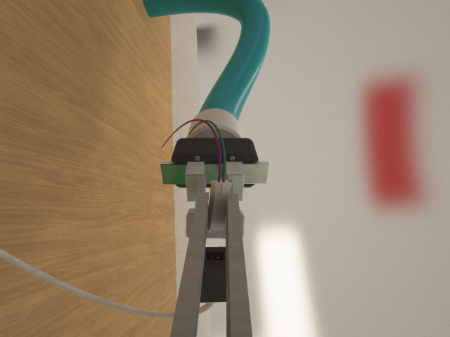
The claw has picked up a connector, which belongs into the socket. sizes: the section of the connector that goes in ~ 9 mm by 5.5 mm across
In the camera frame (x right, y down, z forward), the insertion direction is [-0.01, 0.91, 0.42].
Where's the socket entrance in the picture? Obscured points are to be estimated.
(215,256)
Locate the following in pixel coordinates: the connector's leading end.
(214,228)
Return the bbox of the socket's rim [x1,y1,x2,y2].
[206, 251, 223, 260]
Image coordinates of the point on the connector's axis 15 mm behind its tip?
(218,204)
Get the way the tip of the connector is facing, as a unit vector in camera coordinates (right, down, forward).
[-0.13, 0.97, 0.22]
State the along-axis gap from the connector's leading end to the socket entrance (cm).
1.3
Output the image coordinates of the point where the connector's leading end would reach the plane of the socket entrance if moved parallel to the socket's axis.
(214,245)
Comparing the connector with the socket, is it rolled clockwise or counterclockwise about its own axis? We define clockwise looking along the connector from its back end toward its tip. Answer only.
Counterclockwise
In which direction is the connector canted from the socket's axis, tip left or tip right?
Left
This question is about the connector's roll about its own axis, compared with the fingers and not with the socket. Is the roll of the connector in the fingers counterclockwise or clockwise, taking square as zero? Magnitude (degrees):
28° counterclockwise
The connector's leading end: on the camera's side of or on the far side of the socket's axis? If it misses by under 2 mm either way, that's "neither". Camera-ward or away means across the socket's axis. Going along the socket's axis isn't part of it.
Far side
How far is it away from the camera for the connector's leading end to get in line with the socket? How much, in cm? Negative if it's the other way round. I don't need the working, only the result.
-0.9
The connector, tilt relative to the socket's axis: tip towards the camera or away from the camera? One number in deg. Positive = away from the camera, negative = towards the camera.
-12
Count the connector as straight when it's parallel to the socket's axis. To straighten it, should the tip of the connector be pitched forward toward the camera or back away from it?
The tip should be pitched back away from the camera.
